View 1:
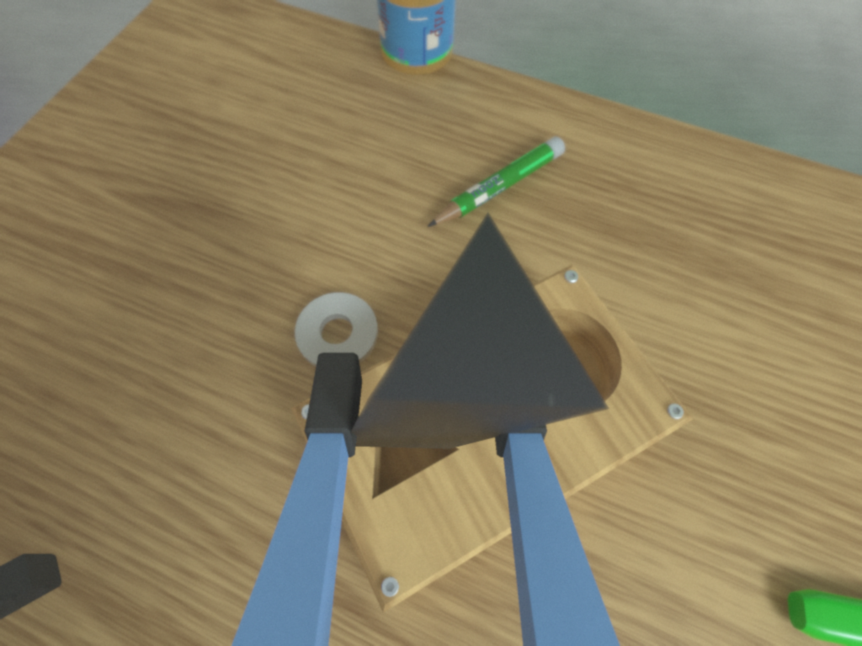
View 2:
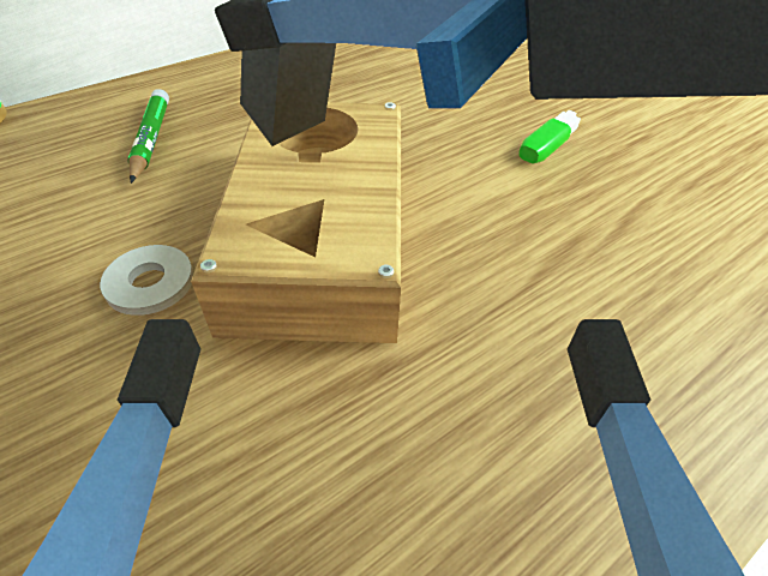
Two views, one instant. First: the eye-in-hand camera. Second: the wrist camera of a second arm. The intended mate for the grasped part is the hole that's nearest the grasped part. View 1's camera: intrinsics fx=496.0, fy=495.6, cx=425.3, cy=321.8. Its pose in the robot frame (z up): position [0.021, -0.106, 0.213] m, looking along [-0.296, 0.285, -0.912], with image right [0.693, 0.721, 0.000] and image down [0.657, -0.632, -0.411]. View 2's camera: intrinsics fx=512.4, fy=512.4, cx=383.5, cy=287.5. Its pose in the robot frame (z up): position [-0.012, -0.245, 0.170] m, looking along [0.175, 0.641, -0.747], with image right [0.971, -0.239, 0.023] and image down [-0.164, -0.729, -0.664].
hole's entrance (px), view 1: [403, 448]
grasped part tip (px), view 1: [398, 416]
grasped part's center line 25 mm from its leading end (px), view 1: [414, 402]
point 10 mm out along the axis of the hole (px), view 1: [402, 443]
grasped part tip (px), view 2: [279, 123]
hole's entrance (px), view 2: [295, 225]
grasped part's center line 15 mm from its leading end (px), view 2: [283, 77]
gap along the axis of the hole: 43.8 mm
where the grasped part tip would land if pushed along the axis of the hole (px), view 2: [294, 224]
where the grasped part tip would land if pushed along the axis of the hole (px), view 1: [404, 445]
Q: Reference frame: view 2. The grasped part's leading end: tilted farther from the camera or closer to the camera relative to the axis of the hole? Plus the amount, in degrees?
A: 4° closer
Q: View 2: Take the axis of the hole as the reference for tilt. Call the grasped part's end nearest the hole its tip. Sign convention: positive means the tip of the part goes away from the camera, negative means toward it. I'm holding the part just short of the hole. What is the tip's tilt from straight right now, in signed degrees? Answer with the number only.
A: -4
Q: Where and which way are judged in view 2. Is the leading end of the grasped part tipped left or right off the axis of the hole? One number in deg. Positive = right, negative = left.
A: -12
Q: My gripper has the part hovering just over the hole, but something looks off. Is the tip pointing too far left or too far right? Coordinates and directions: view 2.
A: Too far left.
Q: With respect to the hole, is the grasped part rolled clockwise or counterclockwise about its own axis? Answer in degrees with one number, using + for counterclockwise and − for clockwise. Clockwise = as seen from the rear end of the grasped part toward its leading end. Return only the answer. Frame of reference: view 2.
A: -29
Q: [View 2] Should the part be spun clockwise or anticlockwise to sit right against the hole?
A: anticlockwise
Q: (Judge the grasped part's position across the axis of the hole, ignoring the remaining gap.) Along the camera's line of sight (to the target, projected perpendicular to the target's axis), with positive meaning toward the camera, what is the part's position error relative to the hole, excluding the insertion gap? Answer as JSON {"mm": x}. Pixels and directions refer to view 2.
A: {"mm": -1.0}
